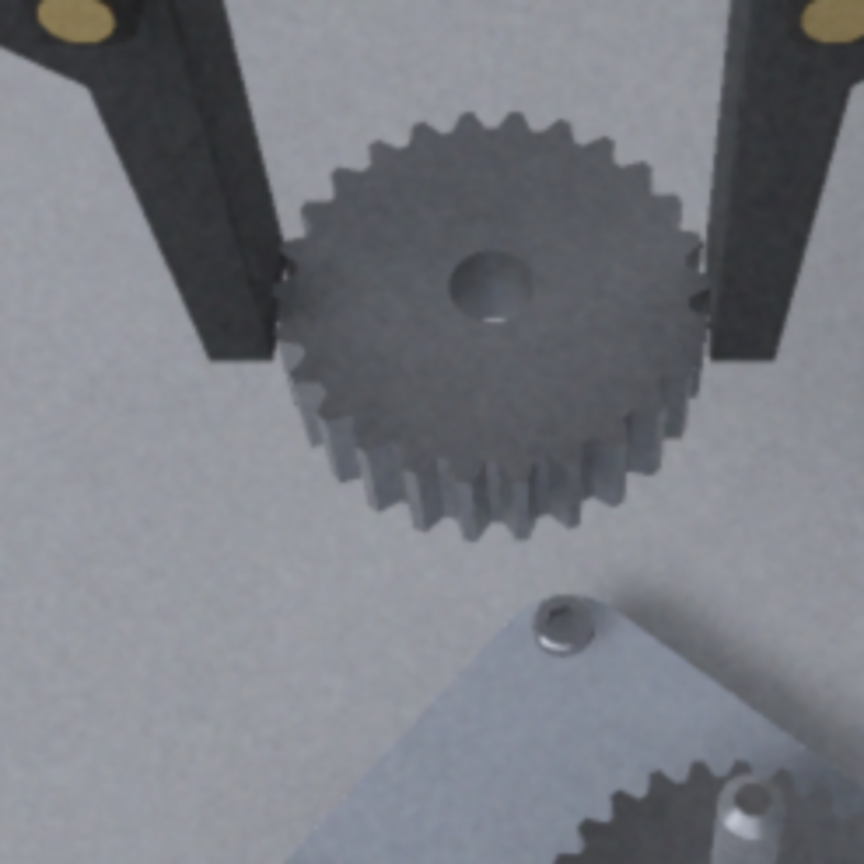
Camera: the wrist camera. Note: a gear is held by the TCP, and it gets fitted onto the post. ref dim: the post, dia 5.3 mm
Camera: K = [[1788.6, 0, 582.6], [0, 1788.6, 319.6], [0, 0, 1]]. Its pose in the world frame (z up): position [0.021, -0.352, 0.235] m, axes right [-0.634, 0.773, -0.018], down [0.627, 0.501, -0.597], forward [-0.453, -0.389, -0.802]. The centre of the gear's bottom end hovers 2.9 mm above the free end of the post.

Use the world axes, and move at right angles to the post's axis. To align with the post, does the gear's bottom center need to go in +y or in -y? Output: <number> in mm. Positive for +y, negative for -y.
+41.7

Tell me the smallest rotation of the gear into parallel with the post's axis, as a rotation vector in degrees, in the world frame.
[5, -4, 0]

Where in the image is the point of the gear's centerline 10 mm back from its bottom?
[492, 293]

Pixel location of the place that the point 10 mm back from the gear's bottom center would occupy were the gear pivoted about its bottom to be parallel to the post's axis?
[489, 284]

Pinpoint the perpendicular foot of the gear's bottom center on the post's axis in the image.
[755, 785]

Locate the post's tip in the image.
[752, 800]

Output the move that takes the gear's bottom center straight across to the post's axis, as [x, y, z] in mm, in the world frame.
[18.2, 41.7, 0.0]

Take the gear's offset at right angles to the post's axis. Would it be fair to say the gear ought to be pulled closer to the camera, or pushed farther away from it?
pulled

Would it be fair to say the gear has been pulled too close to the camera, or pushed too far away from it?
pushed

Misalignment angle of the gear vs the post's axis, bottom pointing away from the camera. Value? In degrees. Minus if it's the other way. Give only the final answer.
+6

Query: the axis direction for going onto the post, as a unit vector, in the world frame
[0.00, 0.00, -1.00]

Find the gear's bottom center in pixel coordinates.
[496, 352]

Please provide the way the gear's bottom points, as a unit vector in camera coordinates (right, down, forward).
[-0.01, 0.51, 0.86]

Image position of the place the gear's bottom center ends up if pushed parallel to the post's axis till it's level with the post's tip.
[498, 371]

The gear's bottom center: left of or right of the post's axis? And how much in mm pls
left, 20.9 mm

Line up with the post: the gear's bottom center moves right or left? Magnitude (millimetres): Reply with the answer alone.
right, 20.9 mm

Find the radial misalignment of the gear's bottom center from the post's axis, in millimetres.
45.5 mm

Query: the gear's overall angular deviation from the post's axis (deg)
6°
